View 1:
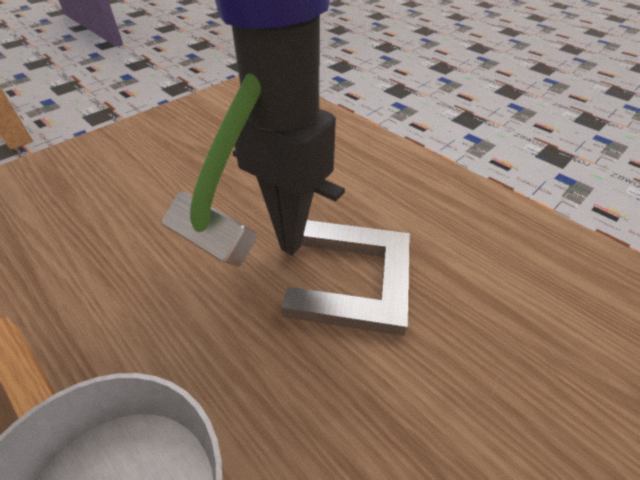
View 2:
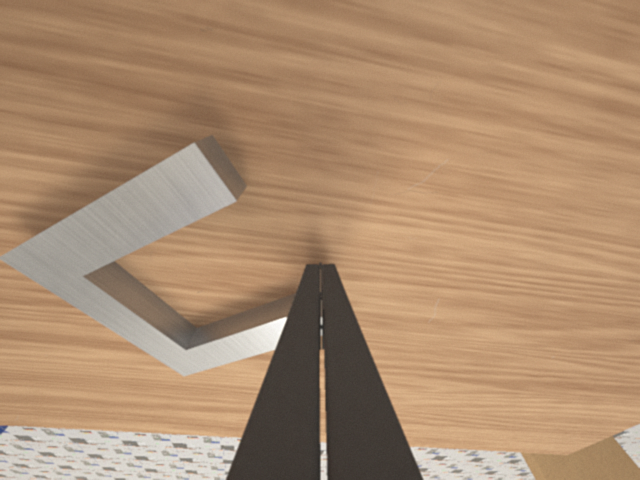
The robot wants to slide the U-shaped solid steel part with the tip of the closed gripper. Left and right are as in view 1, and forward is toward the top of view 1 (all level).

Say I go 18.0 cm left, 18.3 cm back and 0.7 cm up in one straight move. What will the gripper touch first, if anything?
The pan
